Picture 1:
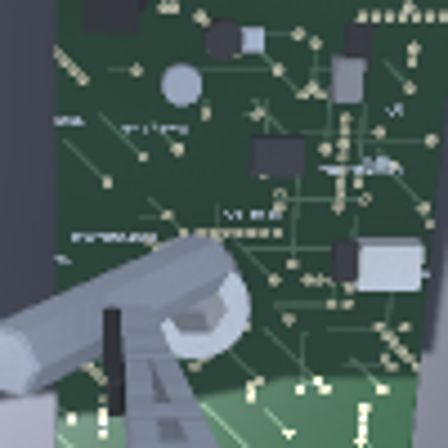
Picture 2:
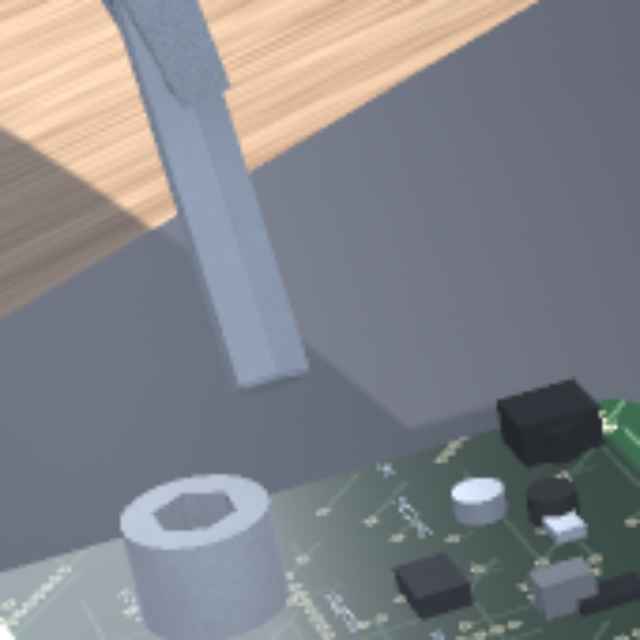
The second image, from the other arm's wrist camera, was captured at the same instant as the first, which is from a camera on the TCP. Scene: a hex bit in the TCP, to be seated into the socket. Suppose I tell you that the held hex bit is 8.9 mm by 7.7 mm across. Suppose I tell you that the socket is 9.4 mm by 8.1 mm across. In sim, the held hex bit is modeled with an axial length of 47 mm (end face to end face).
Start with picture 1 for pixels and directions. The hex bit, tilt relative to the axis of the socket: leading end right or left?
right
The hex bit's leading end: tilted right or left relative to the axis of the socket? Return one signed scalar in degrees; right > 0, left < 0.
32
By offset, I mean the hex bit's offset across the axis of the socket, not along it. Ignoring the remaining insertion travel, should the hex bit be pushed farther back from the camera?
Yes.
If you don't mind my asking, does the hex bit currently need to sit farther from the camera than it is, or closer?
farther
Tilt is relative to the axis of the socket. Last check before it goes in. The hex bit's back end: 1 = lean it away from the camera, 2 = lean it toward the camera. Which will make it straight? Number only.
1
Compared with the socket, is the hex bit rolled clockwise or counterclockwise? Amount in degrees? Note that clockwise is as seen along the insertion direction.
0°
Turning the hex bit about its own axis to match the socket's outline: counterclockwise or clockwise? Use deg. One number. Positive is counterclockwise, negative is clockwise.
0
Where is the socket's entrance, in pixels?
[196, 309]
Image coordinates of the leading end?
[205, 263]
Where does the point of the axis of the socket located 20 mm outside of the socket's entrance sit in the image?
[211, 360]
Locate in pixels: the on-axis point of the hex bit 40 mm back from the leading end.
[43, 344]
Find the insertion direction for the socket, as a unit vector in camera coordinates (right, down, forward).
[0.00, -0.35, 0.94]
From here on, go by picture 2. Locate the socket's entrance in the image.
[194, 511]
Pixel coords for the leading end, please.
[272, 385]
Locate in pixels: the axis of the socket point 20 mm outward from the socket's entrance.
[155, 343]
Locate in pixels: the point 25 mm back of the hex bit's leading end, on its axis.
[202, 160]
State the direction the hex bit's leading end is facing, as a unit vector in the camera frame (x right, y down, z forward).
[0.30, 0.96, 0.02]
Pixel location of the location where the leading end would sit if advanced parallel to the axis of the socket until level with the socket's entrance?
[292, 480]
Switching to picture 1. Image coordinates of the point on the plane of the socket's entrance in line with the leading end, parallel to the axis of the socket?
[196, 238]
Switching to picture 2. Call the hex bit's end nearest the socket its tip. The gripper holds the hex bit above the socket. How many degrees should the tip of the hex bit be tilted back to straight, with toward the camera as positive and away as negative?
-34°
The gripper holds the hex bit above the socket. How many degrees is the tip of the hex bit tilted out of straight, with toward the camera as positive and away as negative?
+34°
